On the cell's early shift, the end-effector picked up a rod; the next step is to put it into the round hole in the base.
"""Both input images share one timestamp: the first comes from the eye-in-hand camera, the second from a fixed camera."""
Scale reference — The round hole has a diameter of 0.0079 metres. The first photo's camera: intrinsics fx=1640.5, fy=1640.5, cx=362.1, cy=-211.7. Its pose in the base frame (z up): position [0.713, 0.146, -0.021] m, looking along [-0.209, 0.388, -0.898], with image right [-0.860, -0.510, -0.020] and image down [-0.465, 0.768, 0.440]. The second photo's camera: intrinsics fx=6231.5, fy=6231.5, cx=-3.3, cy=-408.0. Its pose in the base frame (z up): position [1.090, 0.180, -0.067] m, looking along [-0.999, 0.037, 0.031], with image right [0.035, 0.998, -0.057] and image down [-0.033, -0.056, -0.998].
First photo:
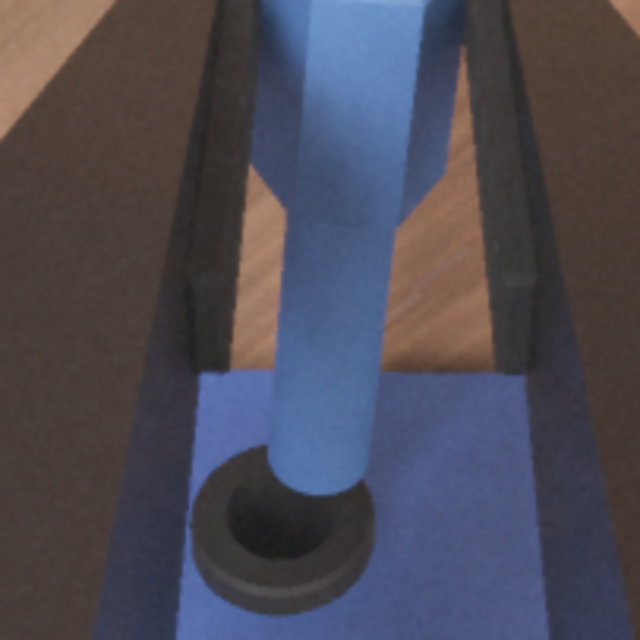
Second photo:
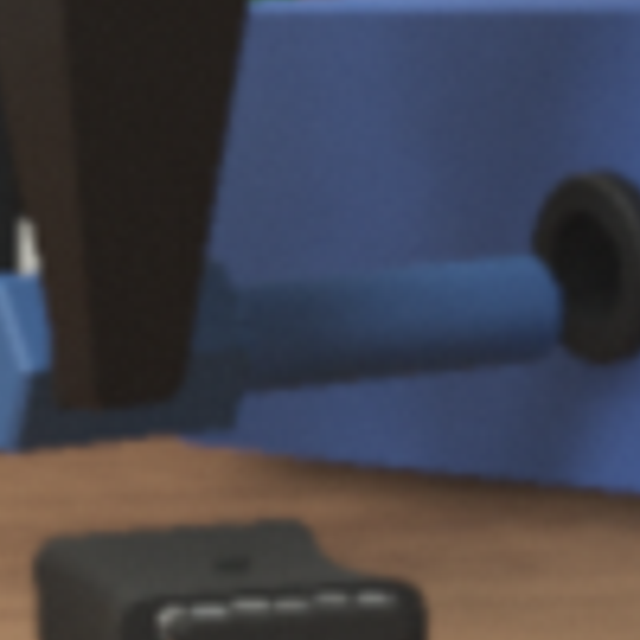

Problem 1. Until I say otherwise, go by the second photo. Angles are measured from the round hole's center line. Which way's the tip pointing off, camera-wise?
Toward the camera.
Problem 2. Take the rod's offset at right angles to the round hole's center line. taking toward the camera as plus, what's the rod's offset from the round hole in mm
-3 mm
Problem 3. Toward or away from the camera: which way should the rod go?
Toward the camera
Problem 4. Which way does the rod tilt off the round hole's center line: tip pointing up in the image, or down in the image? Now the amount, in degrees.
down, 0.6 deg
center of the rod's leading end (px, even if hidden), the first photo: [317, 462]
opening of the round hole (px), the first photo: [282, 511]
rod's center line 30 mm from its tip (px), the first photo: [350, 122]
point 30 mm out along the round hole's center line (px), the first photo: [271, 170]
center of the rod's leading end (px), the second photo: [542, 307]
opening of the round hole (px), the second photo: [585, 269]
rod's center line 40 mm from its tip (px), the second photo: [21, 363]
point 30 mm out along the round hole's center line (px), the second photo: [220, 310]
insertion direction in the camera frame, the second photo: [0.84, -0.03, 0.54]
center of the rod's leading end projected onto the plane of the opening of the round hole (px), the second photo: [565, 305]
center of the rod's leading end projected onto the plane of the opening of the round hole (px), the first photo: [317, 482]
